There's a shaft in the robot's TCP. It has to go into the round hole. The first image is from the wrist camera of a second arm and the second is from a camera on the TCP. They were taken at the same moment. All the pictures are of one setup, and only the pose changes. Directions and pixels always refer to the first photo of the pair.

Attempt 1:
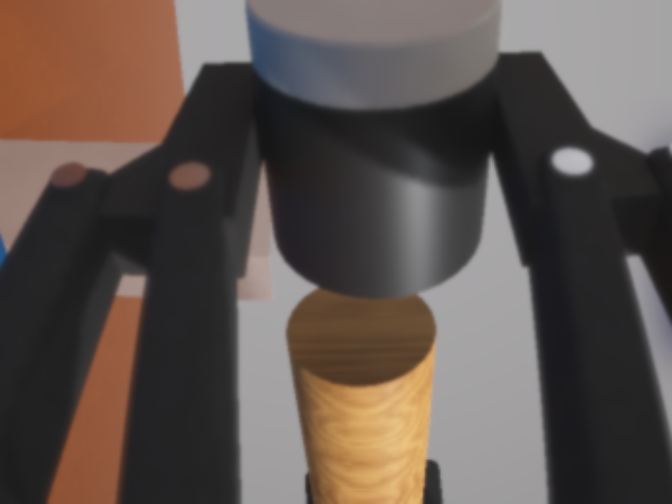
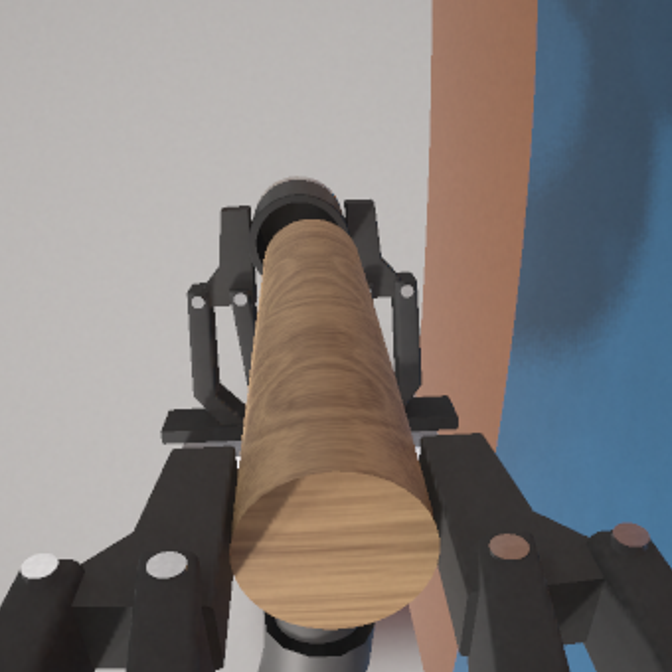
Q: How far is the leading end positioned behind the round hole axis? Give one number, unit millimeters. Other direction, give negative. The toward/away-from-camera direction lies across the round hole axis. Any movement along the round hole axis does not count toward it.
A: -0.1
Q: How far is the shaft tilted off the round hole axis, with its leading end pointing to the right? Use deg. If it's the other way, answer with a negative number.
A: -0.1

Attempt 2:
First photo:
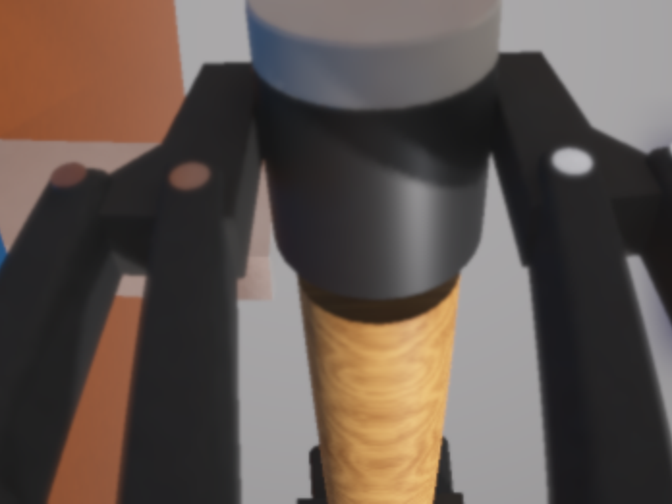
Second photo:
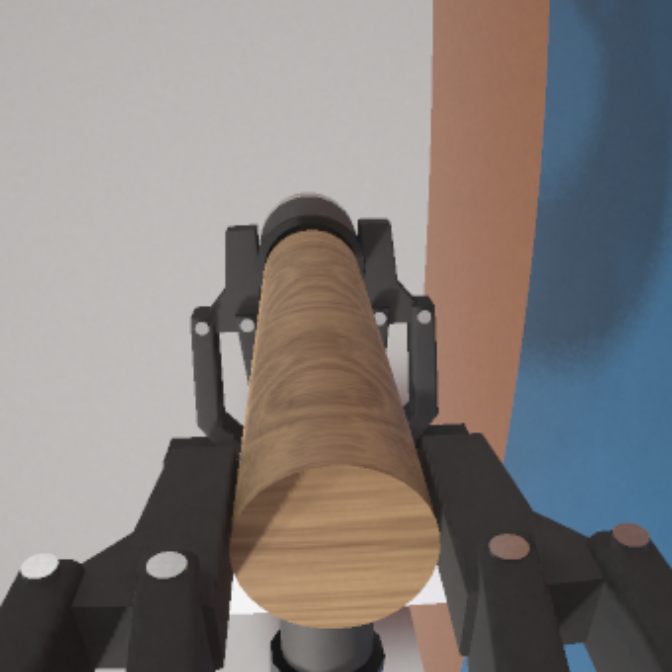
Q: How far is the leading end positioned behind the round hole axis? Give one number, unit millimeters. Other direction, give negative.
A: 0.0
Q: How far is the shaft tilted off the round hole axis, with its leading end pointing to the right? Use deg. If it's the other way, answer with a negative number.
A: 0.0

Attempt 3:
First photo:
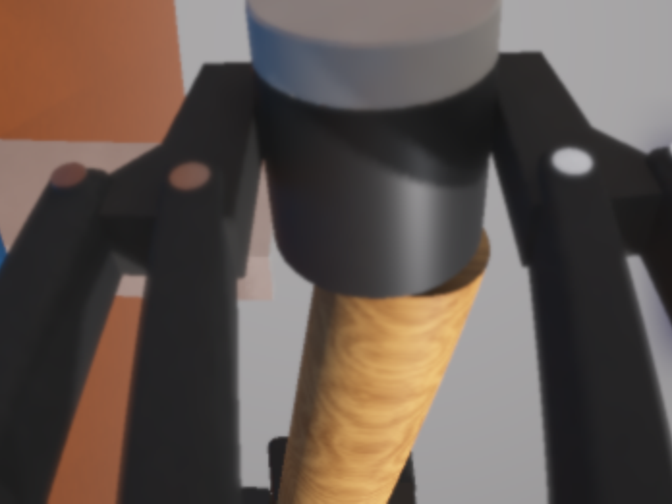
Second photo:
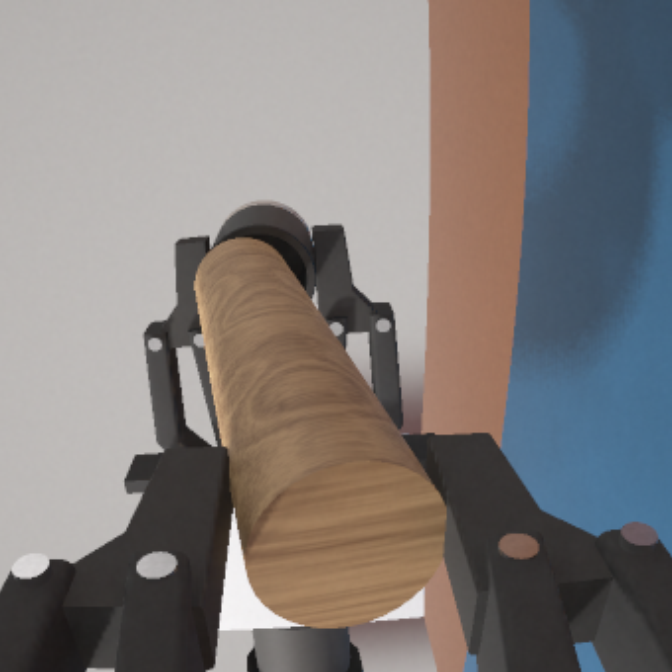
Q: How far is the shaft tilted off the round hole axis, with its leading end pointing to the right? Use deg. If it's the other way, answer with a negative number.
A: 10.2

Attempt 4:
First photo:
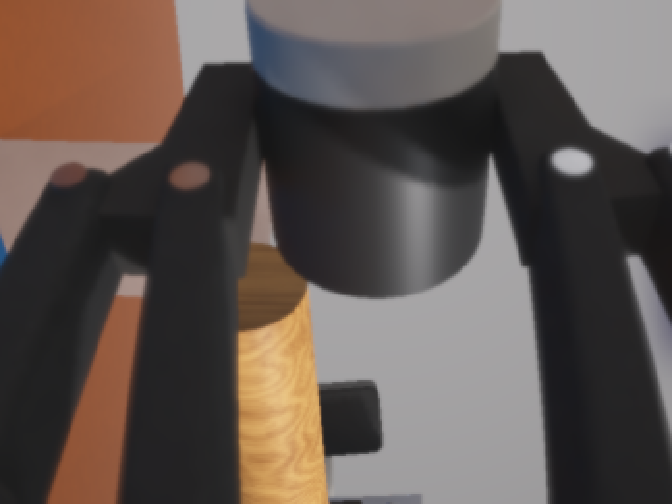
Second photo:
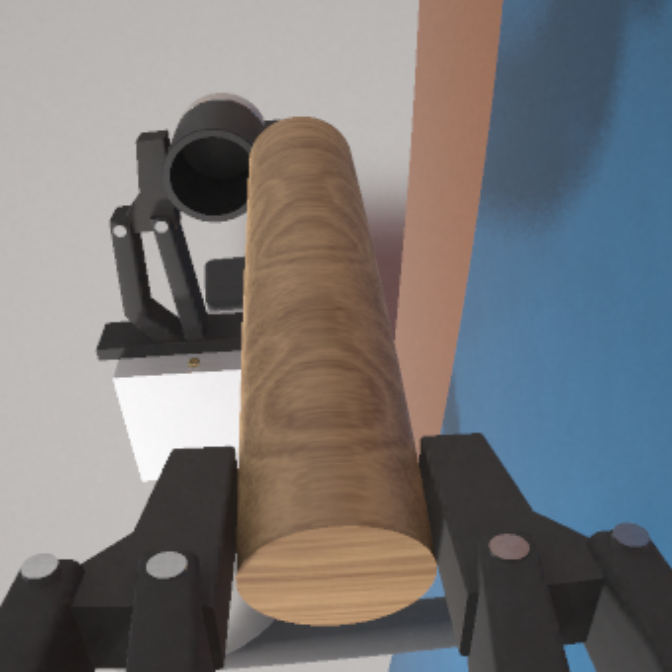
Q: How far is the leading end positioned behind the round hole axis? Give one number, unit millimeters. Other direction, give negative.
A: 18.2
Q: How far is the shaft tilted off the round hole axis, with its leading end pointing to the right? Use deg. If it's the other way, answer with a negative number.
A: 1.1
